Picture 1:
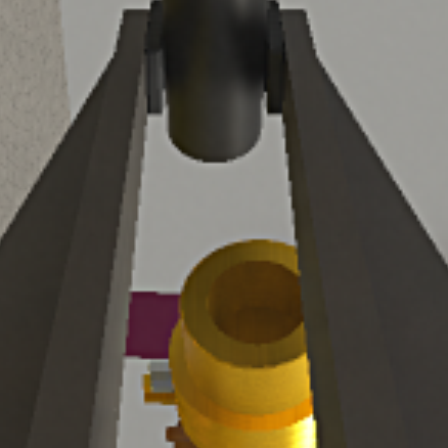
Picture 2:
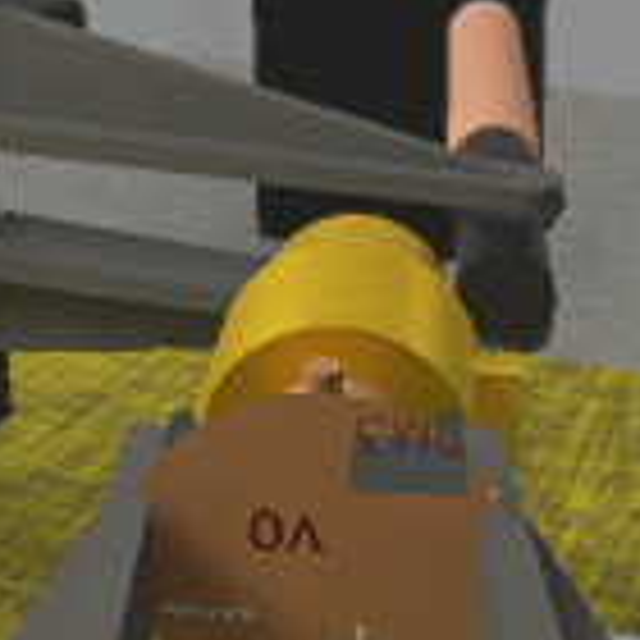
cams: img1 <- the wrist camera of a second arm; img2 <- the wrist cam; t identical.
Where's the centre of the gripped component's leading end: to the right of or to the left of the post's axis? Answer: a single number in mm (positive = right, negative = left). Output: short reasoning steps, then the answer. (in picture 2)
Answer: Leading end at (356, 303), post at (505, 296)
Gap along the axis ≈ 20.6 mm
Pushed straight on, it lands at (365, 247)
Its miss has a component of 141.2 px left
Scale that way ≈ 6.62 px/mm
Offset = 141.2 / 6.62 = 21.3 mm
Answer: -21.3
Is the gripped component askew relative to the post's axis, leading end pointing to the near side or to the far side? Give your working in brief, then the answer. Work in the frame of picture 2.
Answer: If it were straight, the gripped component would be seen about 24° from end-on
It's seen about 22° from end-on
Its rear end leans 24 - 22 = 2° to the near side, so its leading end points to the far side
Answer: Far side
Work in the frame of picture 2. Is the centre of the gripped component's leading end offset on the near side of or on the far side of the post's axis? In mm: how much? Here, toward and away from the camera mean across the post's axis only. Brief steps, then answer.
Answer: Picture 2: leading end at (356, 303), post at (505, 296)
Picture 1: leading end at (258, 301), post at (214, 126)
Let g be the gap along the axis, d the offset away from picture 2's camera, and s the offset to the right in picture 2
s ≈ -21.3 mm
In picture 2 it looks -0.5 mm out along the axis: 0.4 g + 0.91 d + 0.11 s = -0.5
In picture 1 it looks 29.6 mm out along the axis: 0.65 g - 0.76 s = 29.6
Solving: g = 20.6 mm, d = -7.0 mm
Answer: 7.0 mm to the near side
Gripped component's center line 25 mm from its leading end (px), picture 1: (258, 364)
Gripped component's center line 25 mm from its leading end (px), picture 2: (345, 380)
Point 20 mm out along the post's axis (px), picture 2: (509, 354)
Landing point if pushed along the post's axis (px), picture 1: (263, 232)
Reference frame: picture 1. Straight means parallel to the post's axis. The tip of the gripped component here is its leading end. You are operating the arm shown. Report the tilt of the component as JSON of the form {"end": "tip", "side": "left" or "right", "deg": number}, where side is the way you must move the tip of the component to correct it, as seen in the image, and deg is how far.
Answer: {"end": "tip", "side": "right", "deg": 2}
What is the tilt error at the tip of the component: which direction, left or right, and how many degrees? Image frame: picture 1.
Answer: Left, 2°
